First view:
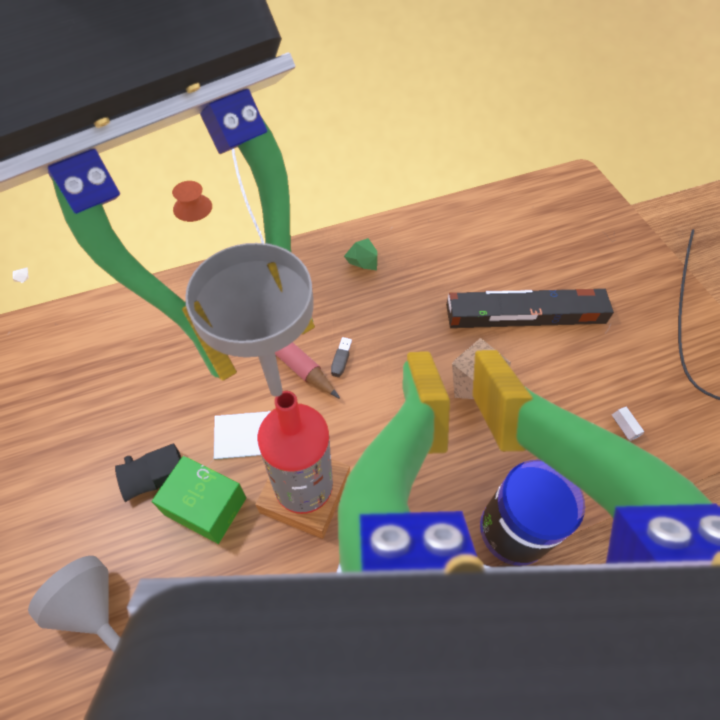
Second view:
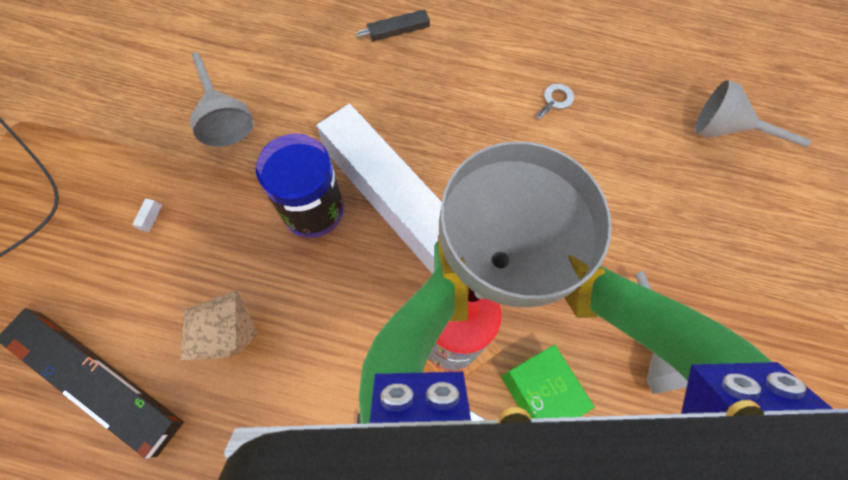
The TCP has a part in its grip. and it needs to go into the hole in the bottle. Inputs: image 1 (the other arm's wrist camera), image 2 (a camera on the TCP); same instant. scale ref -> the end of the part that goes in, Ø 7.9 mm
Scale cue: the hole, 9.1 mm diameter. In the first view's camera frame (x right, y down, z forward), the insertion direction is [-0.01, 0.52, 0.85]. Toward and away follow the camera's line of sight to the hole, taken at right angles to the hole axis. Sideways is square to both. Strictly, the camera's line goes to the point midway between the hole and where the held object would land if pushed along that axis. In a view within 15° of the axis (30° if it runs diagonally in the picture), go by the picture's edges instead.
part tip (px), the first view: x=276, y=391
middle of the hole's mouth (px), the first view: x=285, y=400
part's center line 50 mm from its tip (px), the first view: x=261, y=335
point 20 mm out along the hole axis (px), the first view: x=281, y=381
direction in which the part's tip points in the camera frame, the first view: [0.00, 0.51, 0.86]
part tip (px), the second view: x=481, y=292
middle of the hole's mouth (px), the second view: x=472, y=292
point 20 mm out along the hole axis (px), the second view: x=477, y=279
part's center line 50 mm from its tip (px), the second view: x=504, y=253
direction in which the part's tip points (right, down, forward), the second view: [-0.04, 0.36, 0.93]
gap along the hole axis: 0.95 cm
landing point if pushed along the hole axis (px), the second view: x=478, y=297
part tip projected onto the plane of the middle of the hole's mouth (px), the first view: x=278, y=399
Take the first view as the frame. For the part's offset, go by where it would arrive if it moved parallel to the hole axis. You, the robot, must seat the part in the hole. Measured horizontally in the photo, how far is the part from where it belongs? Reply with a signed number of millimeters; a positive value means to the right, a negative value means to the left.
-3.5 mm
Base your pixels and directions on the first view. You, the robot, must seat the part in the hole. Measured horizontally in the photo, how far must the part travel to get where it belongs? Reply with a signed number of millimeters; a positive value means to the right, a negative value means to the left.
+3.5 mm
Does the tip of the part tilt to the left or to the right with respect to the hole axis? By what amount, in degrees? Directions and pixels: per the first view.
right, 1 deg
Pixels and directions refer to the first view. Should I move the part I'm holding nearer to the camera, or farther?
I should move it nearer.
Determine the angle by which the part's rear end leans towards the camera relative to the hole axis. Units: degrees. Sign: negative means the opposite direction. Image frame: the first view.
0
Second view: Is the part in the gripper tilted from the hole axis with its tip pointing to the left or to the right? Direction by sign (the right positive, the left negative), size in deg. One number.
-1
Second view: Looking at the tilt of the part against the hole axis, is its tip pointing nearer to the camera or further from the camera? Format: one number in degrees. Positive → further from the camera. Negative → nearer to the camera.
-1
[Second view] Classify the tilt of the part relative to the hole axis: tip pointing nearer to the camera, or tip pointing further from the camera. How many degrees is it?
nearer, 1 deg
